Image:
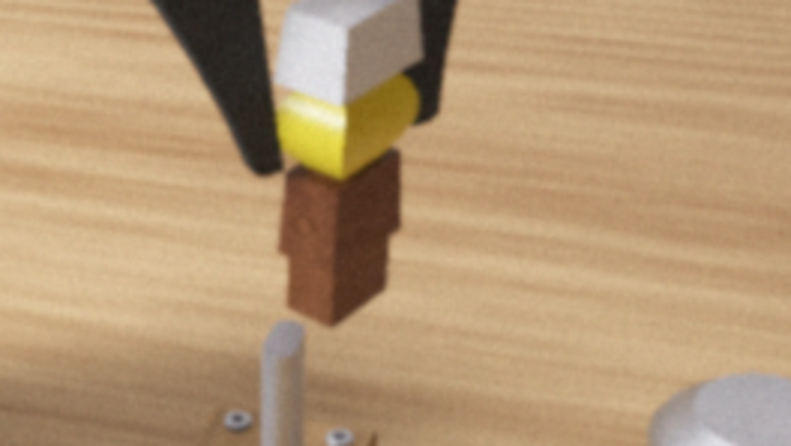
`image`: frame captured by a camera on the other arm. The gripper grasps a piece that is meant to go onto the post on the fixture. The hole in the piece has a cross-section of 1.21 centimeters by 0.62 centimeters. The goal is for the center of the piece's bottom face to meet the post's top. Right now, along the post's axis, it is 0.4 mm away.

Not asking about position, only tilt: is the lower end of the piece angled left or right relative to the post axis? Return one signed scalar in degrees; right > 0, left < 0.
-1
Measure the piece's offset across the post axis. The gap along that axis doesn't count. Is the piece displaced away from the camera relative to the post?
Yes
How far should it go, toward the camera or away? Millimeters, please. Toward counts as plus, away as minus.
+11.5 mm
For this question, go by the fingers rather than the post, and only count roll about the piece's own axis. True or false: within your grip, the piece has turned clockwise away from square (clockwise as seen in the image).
False
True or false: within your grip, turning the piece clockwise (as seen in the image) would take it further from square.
False
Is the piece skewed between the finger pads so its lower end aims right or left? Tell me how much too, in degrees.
7 degrees left
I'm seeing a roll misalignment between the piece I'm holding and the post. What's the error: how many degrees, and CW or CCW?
23° CW
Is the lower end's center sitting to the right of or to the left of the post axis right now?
right
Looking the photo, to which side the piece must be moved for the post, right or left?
Left
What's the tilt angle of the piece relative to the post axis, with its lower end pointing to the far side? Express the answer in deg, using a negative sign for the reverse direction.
2
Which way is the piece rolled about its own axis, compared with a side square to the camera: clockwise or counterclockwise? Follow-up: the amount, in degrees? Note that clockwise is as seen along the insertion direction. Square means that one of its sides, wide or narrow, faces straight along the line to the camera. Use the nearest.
35 degrees clockwise
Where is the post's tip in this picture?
x=283, y=338
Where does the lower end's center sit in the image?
x=336, y=299
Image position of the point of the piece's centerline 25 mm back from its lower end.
x=343, y=167
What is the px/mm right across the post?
6.4
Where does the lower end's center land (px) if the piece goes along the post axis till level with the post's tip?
x=336, y=301
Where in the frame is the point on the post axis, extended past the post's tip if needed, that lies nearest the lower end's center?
x=283, y=336
